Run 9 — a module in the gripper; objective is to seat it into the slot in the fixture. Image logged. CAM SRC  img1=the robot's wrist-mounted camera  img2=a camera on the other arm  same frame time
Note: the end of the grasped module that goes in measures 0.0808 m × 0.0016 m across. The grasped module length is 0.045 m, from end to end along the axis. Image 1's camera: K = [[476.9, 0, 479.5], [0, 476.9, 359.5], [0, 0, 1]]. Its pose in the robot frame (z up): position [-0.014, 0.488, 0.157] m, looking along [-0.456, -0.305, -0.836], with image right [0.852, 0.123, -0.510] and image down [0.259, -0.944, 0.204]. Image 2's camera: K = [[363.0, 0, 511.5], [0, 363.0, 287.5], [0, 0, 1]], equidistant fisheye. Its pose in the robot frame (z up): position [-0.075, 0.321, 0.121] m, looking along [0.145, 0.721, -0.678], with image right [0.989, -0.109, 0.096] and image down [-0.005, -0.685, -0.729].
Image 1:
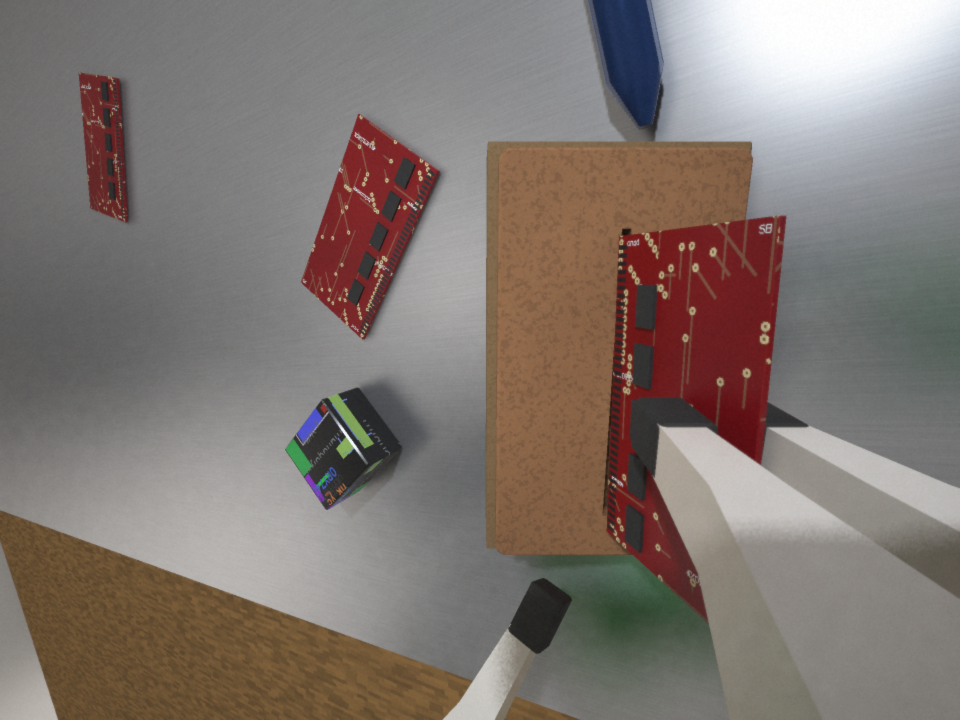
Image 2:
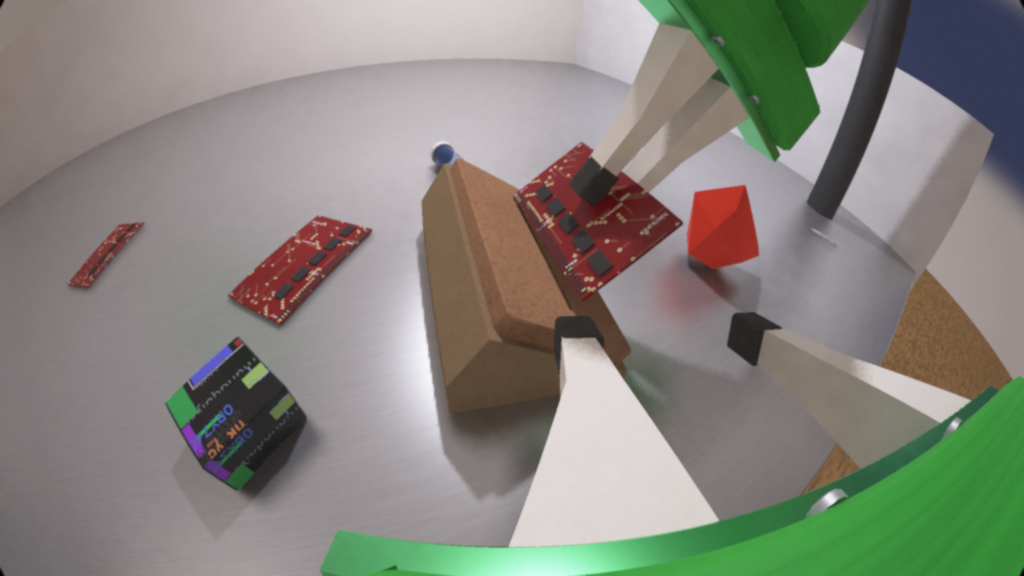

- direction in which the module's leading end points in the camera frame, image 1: [-0.31, -0.17, 0.94]
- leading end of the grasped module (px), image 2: (541, 238)
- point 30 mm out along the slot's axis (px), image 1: (654, 422)
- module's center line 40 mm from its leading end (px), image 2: (614, 181)
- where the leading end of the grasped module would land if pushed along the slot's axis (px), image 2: (536, 244)
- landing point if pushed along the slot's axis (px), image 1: (611, 387)
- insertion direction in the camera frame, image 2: [-0.57, 0.68, 0.46]
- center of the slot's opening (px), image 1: (615, 382)
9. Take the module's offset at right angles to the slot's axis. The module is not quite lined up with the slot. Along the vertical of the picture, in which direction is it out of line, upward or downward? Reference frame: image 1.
Downward
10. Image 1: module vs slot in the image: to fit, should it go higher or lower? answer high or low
high
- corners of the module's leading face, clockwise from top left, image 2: (514, 197), (515, 199), (580, 298), (578, 296)
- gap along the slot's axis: 3.5 mm
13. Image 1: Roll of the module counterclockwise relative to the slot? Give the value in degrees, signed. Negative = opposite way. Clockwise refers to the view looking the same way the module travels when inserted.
0
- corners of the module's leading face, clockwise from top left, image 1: (618, 243), (623, 243), (611, 524), (606, 525)
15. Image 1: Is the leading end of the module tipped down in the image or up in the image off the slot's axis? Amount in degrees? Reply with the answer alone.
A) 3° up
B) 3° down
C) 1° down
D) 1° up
B
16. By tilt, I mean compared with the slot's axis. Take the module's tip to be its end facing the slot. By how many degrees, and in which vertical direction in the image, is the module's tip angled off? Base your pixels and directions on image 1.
3° down
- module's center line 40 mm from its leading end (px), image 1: (735, 440)
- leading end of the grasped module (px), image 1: (614, 391)
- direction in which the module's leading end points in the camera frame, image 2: [-0.77, 0.60, 0.22]
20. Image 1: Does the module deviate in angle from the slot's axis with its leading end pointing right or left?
left
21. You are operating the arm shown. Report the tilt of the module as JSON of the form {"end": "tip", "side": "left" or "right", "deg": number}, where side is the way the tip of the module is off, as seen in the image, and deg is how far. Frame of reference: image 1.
{"end": "tip", "side": "left", "deg": 18}
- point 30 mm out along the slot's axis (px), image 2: (581, 190)
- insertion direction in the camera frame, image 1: [0.00, -0.24, 0.97]
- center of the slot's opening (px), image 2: (537, 243)
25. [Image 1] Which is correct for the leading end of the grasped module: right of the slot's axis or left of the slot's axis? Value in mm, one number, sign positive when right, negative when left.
-1.3
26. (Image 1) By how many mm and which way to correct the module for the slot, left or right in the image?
1.3 mm right
